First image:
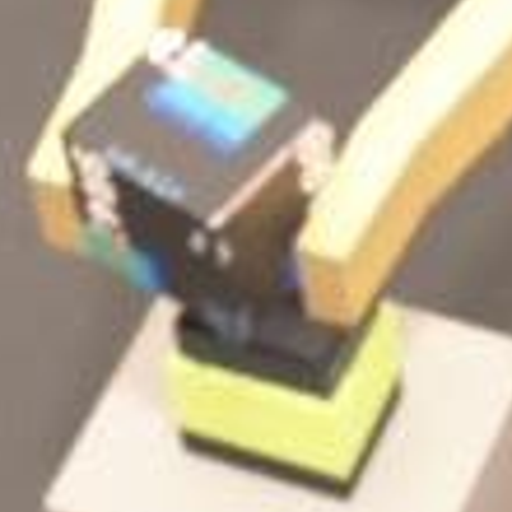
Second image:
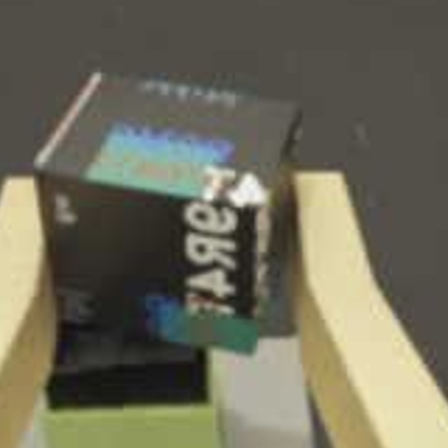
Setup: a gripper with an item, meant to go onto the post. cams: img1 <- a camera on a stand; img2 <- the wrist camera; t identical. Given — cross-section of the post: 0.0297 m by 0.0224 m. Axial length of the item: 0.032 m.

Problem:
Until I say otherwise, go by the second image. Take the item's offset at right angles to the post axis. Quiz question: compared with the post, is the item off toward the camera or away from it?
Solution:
Toward it
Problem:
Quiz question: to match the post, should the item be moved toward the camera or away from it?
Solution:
Away from it
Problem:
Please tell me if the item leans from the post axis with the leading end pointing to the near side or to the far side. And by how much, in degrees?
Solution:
Far side, 0.4°
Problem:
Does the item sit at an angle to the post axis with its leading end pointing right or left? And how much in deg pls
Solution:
Left, 2.1°
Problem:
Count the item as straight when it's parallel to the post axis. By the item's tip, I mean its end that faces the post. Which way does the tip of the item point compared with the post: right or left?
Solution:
Left
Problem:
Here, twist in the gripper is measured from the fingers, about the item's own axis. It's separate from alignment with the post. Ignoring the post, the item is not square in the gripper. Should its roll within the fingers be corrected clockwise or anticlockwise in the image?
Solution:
Anticlockwise
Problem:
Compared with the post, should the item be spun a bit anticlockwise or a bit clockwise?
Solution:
anticlockwise
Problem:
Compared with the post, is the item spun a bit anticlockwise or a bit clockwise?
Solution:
clockwise
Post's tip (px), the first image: (274, 298)
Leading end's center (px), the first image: (216, 244)
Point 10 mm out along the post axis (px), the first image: (269, 264)
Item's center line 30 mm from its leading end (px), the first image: (192, 132)
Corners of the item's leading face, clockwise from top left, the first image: (86, 249), (194, 147), (347, 239), (240, 345)
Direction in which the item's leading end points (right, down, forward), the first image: [0.06, 0.56, 0.82]
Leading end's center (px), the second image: (176, 282)
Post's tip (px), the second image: (125, 324)
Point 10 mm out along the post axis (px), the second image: (120, 285)
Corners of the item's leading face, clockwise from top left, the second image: (109, 217), (291, 249), (253, 358), (53, 317)
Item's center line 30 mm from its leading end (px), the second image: (171, 145)
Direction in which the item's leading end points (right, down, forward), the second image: [0.01, 0.75, 0.66]
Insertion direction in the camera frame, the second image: [0.05, 0.75, 0.66]
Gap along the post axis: 10.5 mm
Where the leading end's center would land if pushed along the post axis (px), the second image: (180, 323)
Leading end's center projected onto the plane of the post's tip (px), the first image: (223, 281)
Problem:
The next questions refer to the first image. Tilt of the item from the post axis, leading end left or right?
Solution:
Right
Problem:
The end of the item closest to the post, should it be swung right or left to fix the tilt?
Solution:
It should be swung left.
